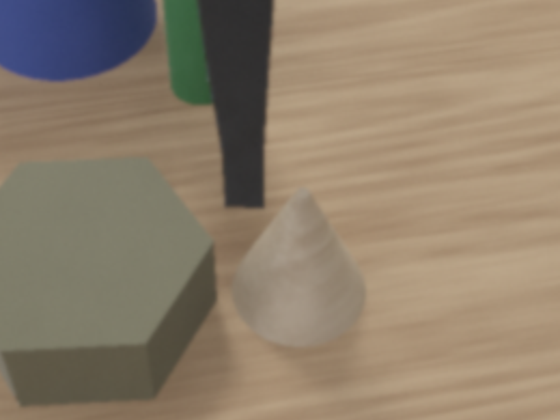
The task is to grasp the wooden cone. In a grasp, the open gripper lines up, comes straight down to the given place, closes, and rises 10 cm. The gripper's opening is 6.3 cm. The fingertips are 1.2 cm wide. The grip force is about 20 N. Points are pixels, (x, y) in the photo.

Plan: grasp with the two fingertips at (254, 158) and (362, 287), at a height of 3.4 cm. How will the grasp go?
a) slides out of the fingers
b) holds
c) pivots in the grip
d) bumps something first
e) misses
b
